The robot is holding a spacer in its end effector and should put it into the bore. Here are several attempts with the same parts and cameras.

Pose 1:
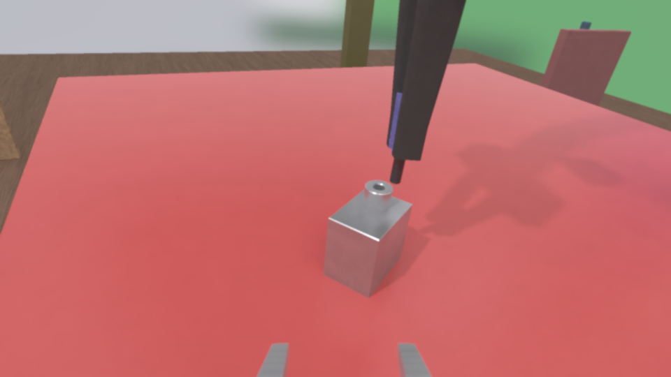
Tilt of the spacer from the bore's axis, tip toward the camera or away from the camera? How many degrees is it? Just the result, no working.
away, 6.2°

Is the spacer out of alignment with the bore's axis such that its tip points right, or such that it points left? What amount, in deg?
left, 1.0°

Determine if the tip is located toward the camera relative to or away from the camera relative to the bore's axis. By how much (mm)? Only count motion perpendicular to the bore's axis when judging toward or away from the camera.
away, 2.5 mm

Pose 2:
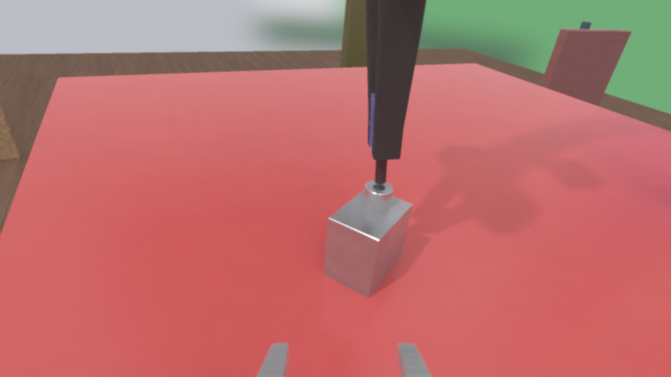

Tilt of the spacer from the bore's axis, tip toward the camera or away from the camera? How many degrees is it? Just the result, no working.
away, 1.3°

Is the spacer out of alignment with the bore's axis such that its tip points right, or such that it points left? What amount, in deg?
right, 5.3°

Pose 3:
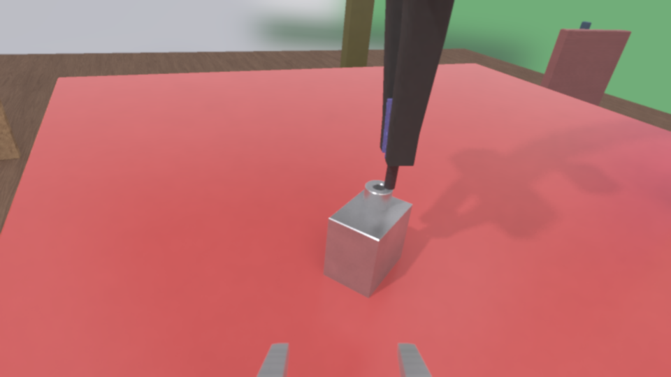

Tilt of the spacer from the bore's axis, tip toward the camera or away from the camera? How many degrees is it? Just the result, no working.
0.0°

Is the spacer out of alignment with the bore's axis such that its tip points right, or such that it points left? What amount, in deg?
0.0°

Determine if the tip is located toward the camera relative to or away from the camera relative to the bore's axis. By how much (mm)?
toward, 3.0 mm

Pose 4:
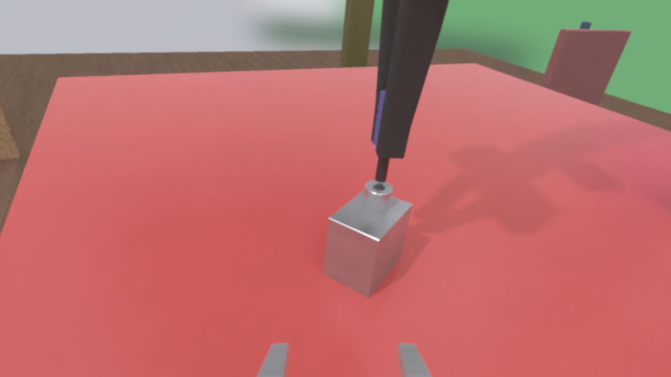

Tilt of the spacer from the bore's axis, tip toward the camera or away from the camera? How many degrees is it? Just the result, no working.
0.0°

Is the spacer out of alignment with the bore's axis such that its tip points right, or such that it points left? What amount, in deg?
0.0°

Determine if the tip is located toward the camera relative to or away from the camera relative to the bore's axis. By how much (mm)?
0.0 mm

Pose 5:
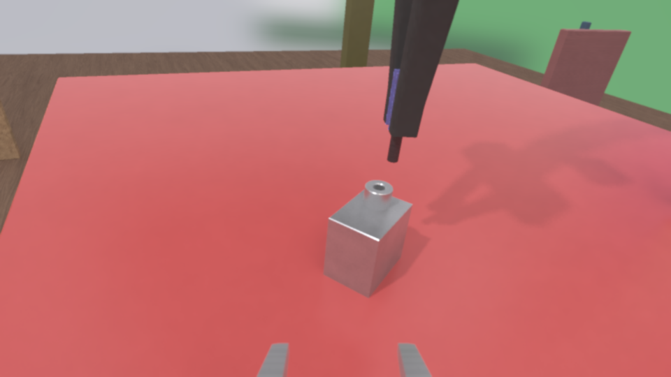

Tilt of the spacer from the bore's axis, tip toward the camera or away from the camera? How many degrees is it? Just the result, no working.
away, 0.6°

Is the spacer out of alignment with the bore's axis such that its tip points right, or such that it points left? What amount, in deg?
left, 0.2°

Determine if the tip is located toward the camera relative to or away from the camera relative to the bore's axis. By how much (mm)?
away, 7.8 mm

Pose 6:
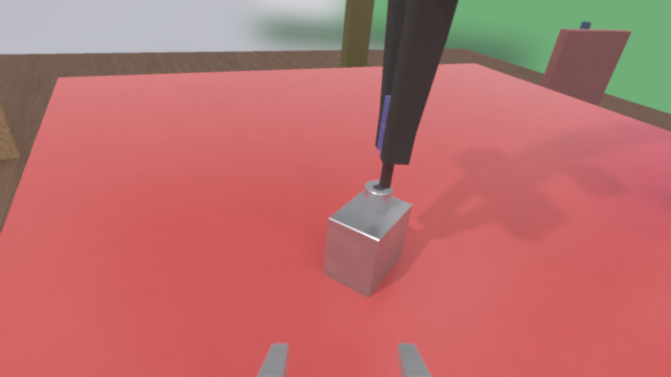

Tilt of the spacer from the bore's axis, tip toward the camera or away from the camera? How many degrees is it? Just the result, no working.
0.0°

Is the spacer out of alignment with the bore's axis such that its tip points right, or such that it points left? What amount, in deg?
0.0°

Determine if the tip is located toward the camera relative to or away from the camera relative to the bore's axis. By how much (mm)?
toward, 5.8 mm

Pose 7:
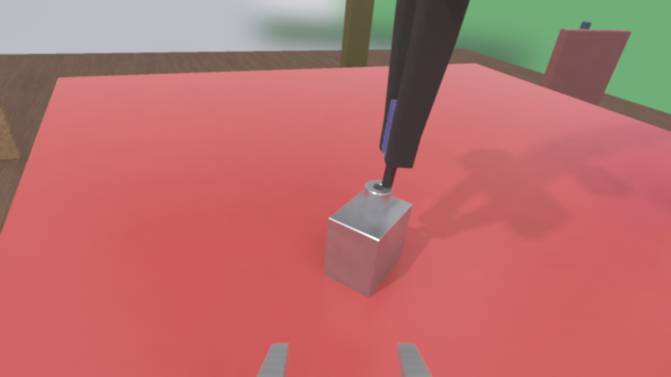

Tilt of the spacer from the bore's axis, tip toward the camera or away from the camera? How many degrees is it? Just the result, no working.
away, 8.2°

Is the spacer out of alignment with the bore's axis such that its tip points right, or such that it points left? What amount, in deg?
left, 3.2°

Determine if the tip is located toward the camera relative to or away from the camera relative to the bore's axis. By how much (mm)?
away, 1.4 mm

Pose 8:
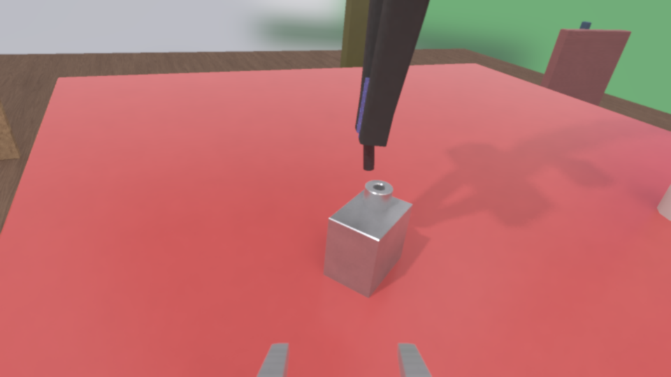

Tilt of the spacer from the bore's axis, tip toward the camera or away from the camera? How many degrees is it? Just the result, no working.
away, 2.8°

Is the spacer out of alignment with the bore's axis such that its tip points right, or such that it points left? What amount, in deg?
right, 6.8°

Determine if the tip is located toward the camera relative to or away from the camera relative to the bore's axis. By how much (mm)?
away, 2.8 mm
